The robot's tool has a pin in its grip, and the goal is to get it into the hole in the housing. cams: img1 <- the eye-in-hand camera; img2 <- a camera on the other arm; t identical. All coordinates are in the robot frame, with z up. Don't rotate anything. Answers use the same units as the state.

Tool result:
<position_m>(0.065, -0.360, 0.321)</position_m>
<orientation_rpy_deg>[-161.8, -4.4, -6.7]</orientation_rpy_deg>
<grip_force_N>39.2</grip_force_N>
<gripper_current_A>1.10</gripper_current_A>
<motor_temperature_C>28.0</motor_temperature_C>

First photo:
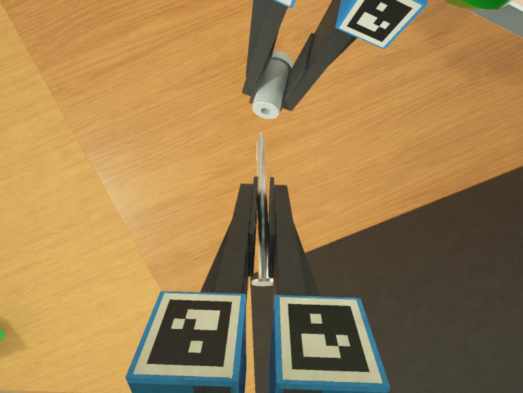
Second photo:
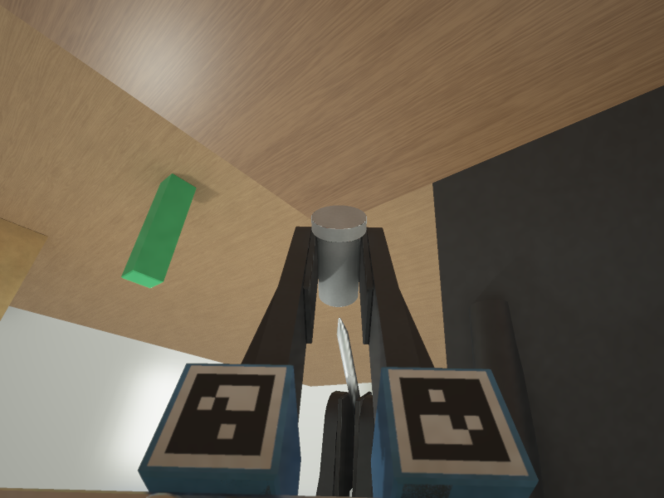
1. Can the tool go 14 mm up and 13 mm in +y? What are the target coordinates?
(0.065, -0.347, 0.335)
